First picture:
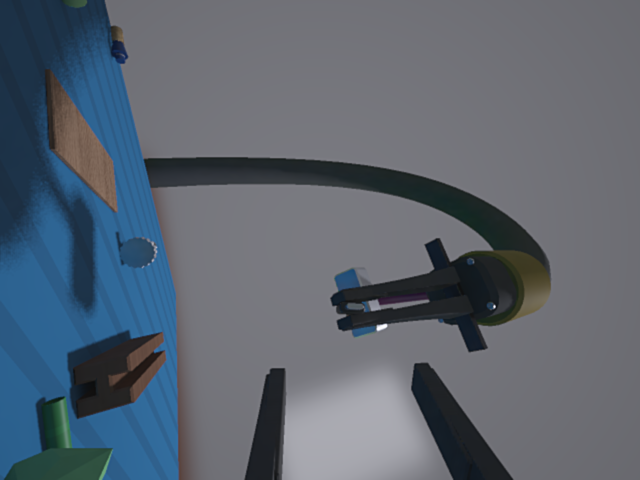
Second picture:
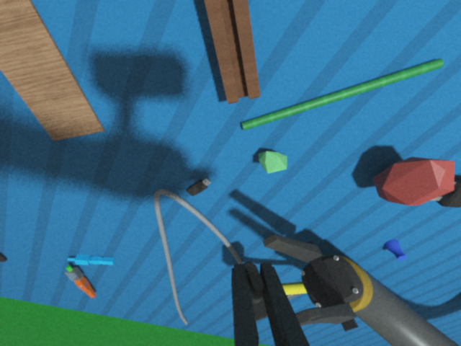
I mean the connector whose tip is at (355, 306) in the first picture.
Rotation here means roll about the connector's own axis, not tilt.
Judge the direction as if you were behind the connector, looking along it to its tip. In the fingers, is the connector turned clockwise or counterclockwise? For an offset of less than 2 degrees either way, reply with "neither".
counterclockwise
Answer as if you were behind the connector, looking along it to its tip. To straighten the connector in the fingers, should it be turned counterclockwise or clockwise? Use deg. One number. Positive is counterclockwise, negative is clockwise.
-16
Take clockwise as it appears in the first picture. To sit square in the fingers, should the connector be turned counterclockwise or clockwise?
counterclockwise
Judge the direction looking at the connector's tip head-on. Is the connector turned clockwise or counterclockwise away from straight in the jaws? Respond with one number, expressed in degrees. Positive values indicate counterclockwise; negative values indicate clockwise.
-16
